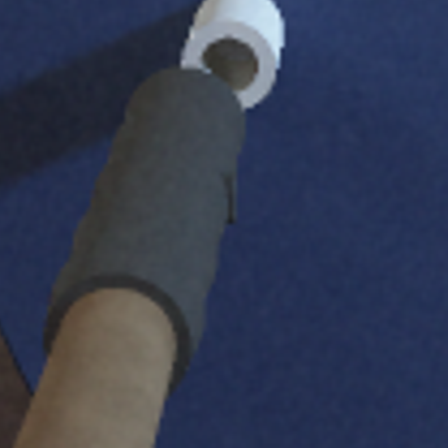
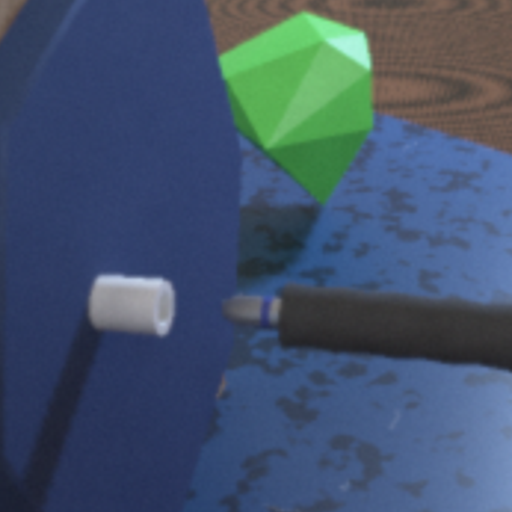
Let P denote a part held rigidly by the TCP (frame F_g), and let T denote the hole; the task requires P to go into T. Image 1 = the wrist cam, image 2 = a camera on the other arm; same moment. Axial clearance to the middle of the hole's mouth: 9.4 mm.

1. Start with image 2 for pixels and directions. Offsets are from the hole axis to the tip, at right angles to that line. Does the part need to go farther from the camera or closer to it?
Farther from the camera, by 2.1 mm.

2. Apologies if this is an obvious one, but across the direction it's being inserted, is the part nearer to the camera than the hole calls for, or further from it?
nearer

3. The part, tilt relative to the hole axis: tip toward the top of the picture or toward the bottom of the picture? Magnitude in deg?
0°
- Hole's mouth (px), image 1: (228, 65)
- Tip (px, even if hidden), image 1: (197, 85)
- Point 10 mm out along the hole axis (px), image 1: (217, 107)
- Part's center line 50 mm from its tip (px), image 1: (93, 419)
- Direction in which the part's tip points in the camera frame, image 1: [0.08, -0.16, 0.98]
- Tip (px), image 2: (224, 309)
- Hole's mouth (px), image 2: (164, 308)
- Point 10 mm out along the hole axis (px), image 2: (232, 314)
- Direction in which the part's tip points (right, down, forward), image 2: [-0.94, -0.12, 0.31]
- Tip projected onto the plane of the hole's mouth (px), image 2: (159, 303)
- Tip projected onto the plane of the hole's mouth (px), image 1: (209, 47)
